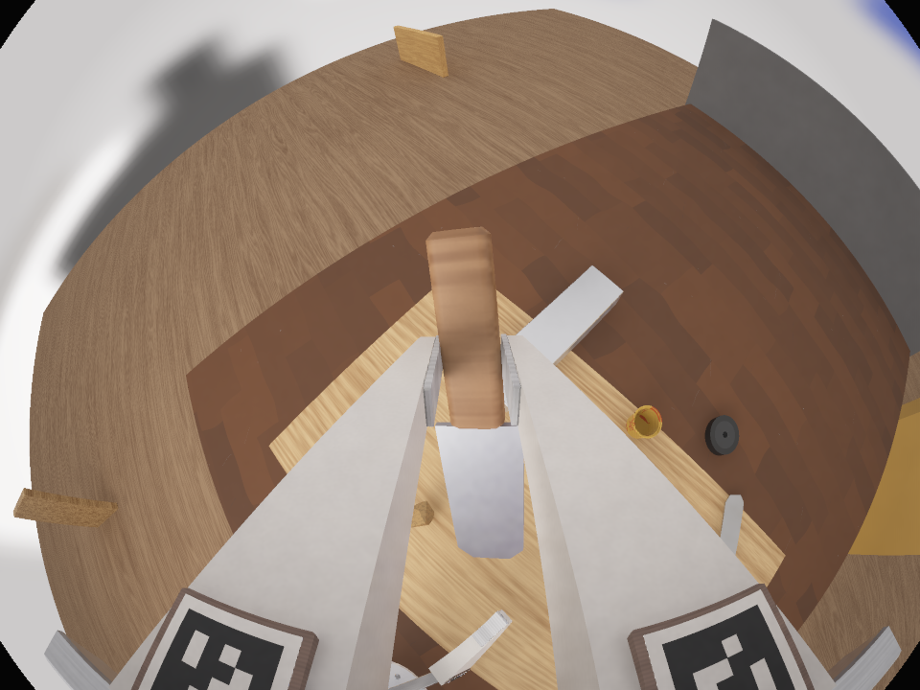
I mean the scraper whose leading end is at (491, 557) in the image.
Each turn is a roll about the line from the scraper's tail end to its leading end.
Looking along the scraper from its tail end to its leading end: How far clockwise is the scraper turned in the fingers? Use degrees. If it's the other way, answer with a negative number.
+9
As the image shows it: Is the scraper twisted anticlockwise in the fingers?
no
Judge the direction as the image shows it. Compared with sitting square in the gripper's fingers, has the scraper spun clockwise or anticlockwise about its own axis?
clockwise
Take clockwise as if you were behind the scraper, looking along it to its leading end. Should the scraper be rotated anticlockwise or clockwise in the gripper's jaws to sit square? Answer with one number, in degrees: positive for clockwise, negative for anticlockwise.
-9
